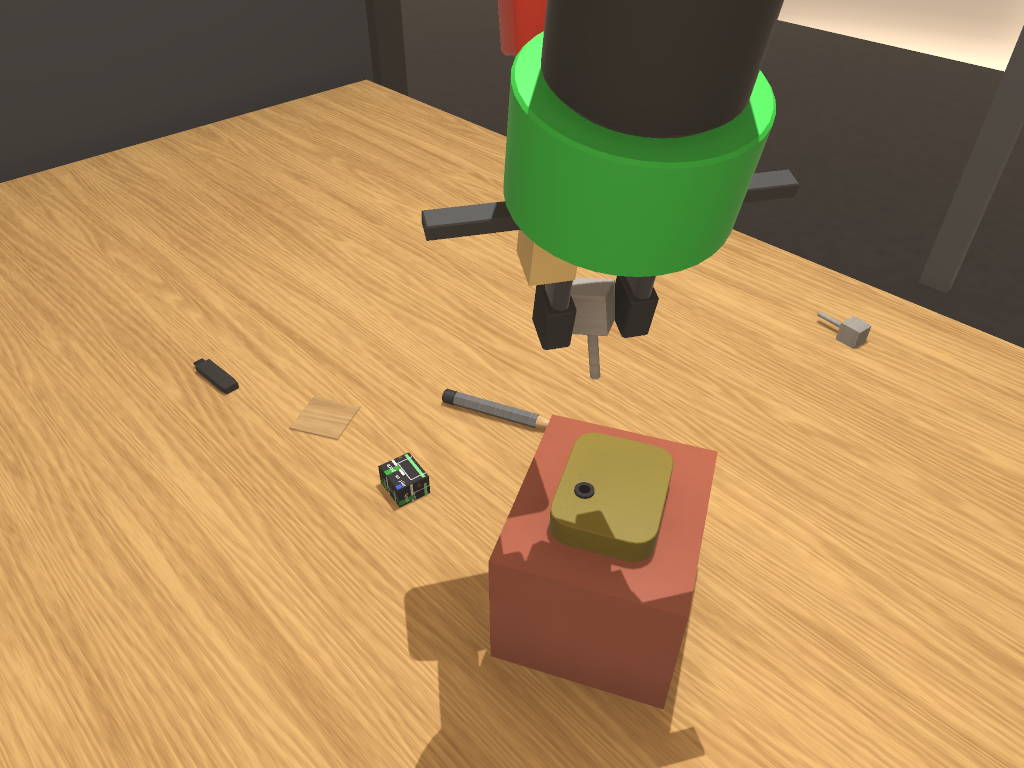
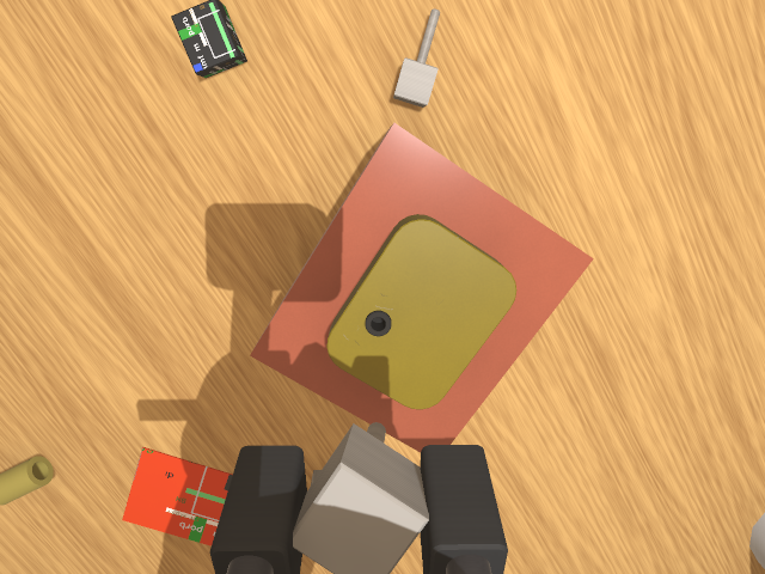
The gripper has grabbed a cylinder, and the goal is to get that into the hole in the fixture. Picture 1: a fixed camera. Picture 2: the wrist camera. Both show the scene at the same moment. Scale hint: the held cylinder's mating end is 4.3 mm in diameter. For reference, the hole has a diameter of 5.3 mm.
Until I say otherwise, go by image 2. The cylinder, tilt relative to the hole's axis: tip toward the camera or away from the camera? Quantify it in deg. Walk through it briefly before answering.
Tip at (376,430)
30 mm back along its center line: (363,496)
If it were straight, that would be at (377,521)
The difference has a component of 22.9 px toward the camera
At about 4.86 px/mm, that's 22.9 / 4.86 = 4.7 mm
Its rear end leans asin(4.7 / 30) = 9° that way, so its tip points away from the camera
Final answer: 9 degrees away
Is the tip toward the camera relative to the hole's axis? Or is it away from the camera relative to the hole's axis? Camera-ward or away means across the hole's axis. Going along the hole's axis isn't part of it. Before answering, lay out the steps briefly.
Image 2: tip at (376,430), hole at (378,324)
Image 1: tip at (595,377), hole at (584,488)
Let g be the gap along the axis, d the offset away from image 2's camera, and s the offset to the right in image 2
s ≈ -0.8 mm
In image 2 it looks 24.4 mm out along the axis: 0.33 g + 0.94 d + 0.01 s = 24.4
In image 1 it looks 45.4 mm out along the axis: 0.68 g - 0.68 d + 0.29 s = 45.4
Solving: g = 68.9 mm, d = 1.8 mm
Final answer: Away
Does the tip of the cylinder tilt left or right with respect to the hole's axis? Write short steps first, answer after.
Tip at (376,430)
30 mm back along its center line: (363,496)
If it were straight, that would be at (377,521)
The difference has a component of 13.5 px left
At about 5.73 px/mm, that's 13.5 / 5.73 = 2.4 mm
Its rear end leans asin(2.4 / 30) = 5° that way, so its tip points right
Final answer: Right
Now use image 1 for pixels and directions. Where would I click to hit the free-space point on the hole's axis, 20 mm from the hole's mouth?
(587,458)
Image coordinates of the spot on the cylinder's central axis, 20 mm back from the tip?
(592,334)
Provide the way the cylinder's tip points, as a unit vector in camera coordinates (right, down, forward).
[0.11, 0.84, 0.53]
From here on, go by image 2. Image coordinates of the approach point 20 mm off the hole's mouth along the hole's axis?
(378,345)
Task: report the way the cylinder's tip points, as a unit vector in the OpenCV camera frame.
[0.07, -0.12, 0.99]
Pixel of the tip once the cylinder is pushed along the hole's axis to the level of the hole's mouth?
(376,328)
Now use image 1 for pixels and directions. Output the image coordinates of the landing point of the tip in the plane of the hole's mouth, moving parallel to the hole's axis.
(584,491)
